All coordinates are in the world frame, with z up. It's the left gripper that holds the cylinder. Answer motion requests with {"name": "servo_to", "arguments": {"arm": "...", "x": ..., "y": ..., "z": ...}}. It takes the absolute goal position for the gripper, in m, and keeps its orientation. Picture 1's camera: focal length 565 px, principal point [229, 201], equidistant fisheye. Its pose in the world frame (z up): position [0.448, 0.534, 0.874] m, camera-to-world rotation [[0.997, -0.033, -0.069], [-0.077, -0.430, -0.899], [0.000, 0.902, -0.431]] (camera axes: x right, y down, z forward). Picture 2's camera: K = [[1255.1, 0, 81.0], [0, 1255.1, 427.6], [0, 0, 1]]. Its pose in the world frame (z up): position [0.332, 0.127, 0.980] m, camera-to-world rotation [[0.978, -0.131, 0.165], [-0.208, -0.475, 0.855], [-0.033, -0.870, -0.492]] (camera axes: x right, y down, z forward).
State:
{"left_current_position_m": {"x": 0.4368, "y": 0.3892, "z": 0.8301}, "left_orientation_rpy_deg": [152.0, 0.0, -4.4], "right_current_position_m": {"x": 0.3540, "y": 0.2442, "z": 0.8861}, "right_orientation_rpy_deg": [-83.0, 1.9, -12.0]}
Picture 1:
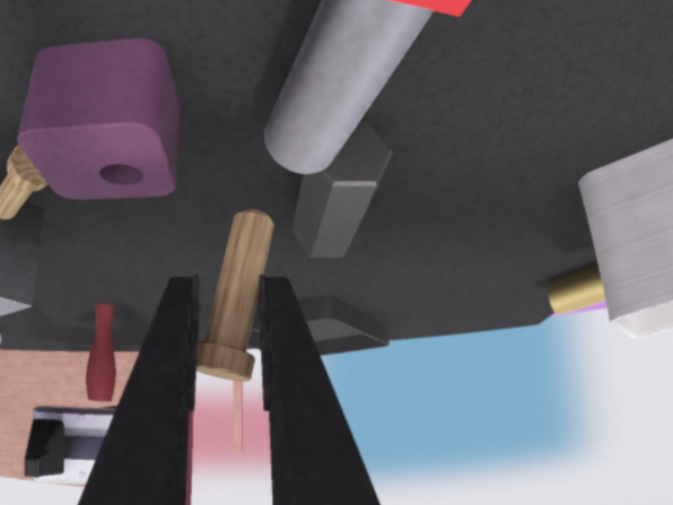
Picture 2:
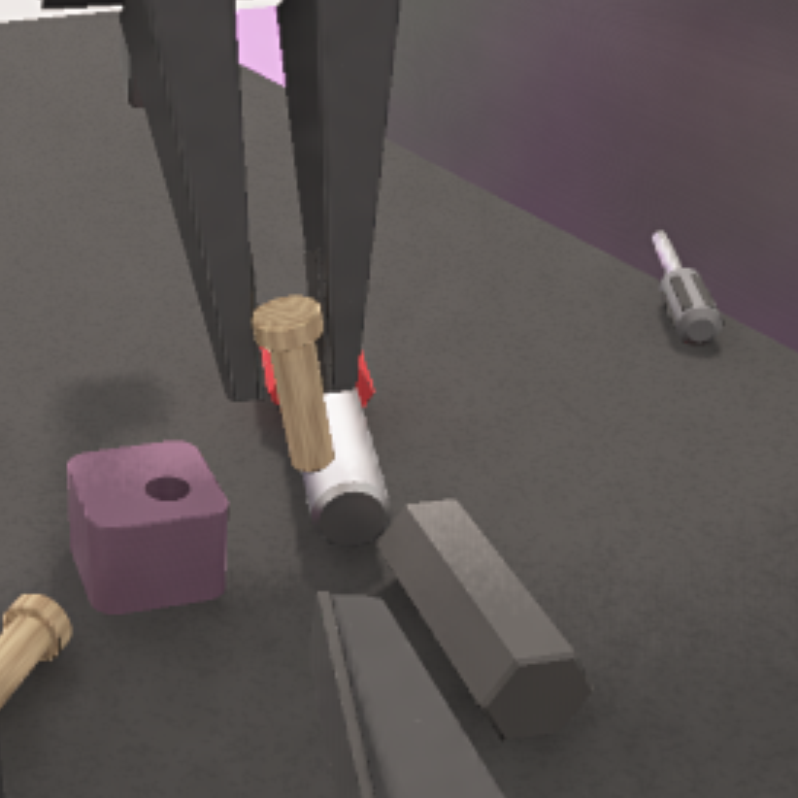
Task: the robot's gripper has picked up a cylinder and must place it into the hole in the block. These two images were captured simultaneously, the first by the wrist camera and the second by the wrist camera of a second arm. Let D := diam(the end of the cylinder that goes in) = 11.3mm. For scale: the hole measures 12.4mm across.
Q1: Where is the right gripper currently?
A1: {"x": 0.3540, "y": 0.2442, "z": 0.8861}

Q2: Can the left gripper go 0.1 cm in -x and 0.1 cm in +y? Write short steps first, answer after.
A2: Now at {"x": 0.4368, "y": 0.3892, "z": 0.8301}
Move by {"x": -0.0010, "y": 0.0010, "z": 0.0000}
x: 0.4368 - 0.0010 = 0.4358
y: 0.3892 + 0.0010 = 0.3902
z: 0.8301 + 0.0000 = 0.8301
=> {"name": "servo_to", "arguments": {"arm": "left", "x": 0.4358, "y": 0.3902, "z": 0.8301}}

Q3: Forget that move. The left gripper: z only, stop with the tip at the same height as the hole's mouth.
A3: {"name": "servo_to", "arguments": {"arm": "left", "x": 0.4368, "y": 0.3892, "z": 0.8217}}
